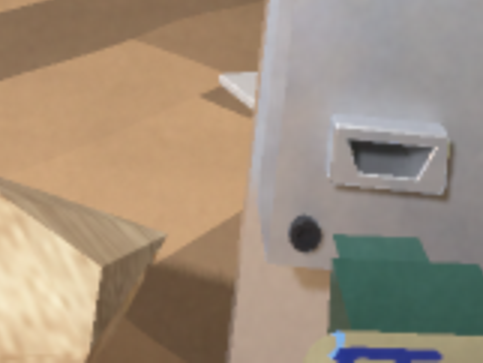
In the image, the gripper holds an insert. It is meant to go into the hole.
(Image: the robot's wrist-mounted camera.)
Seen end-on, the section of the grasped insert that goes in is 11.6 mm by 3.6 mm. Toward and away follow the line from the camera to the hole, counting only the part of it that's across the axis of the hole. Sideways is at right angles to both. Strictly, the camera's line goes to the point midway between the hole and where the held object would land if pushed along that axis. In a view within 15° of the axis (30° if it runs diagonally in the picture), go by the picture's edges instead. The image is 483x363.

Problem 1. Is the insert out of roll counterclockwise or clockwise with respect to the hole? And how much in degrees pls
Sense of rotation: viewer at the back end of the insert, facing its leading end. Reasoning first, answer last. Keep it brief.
Across its leading end, its midline runs from (334, 247) to (414, 250)
Matched to the hole, that would run from (335, 245) to (413, 252)
So it's rolled about 3° counterclockwise
=> 3° counterclockwise

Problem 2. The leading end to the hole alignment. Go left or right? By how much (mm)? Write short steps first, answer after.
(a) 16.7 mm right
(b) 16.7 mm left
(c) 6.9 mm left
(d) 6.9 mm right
Leading end at (374, 249), hole at (390, 160)
Gap along the axis ≈ 24.8 mm
Pushed straight in, it lands at (343, 163)
Its miss has a component of 44.0 px left
Scale that way ≈ 6.4 px/mm
Offset = 44.0 / 6.4 = 6.9 mm
=> d

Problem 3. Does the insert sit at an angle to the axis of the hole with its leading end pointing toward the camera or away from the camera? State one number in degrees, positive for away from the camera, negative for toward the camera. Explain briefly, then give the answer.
Leading end at (374, 249)
20 mm back along its center line: (408, 344)
If it were straight, that would be at (408, 344)
The difference has a component of 0.0 px away from the camera
At about 9.04 px/mm, that's 0.0 / 9.04 = 0.0 mm
Its back end leans asin(0.0 / 20) = 0° that way
=> 0
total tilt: 0°
